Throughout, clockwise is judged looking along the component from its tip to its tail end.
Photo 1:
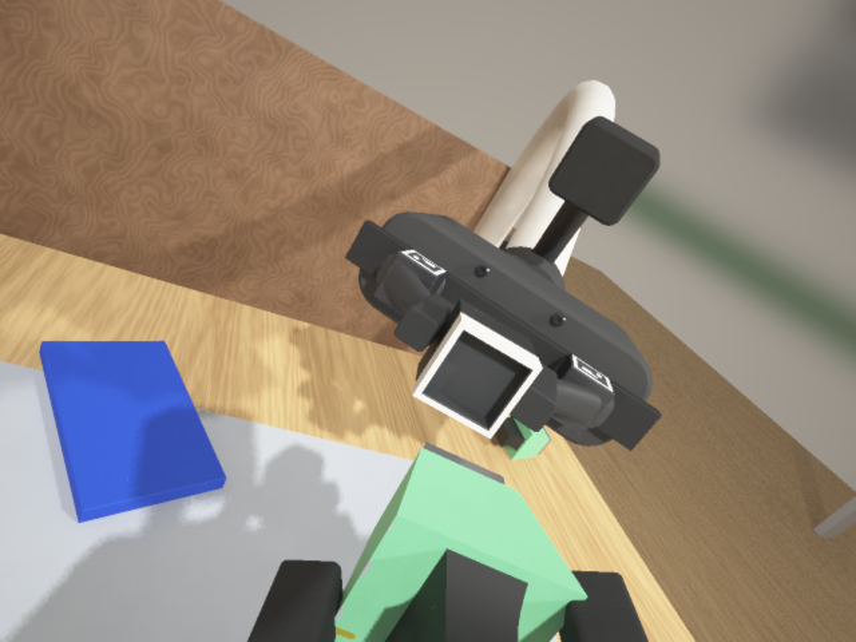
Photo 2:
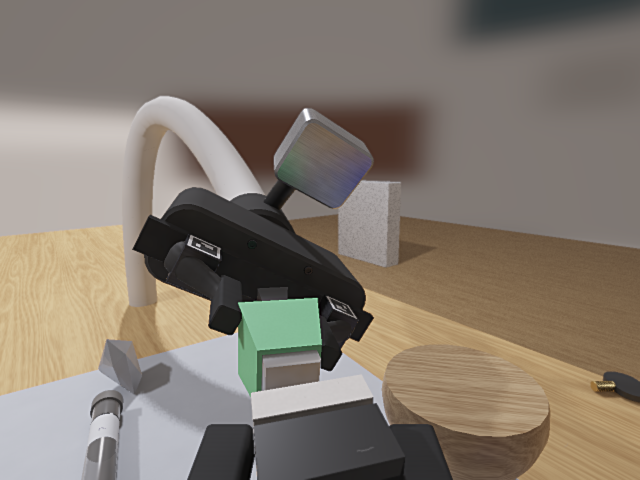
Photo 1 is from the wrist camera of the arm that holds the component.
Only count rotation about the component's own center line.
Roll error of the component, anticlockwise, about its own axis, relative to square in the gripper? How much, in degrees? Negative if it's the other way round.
27
